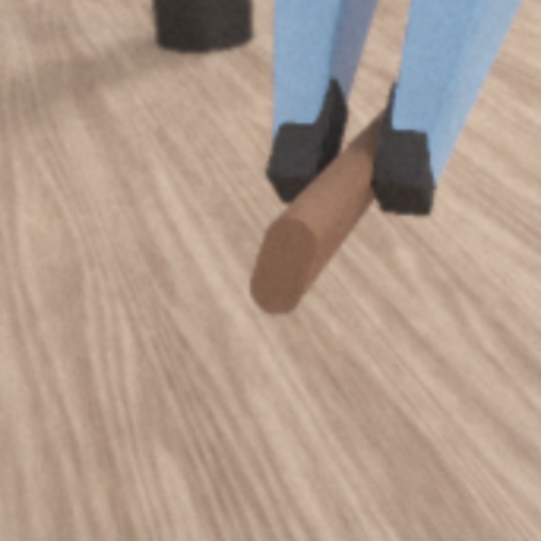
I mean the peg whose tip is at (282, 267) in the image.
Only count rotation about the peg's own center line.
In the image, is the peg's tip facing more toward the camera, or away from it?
Toward

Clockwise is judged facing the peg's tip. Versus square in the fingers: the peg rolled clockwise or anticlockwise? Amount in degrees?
18° clockwise

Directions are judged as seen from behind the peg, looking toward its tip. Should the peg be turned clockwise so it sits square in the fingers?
Yes

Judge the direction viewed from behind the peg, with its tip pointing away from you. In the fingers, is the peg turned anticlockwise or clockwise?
Anticlockwise

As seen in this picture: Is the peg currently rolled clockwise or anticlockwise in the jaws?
Clockwise
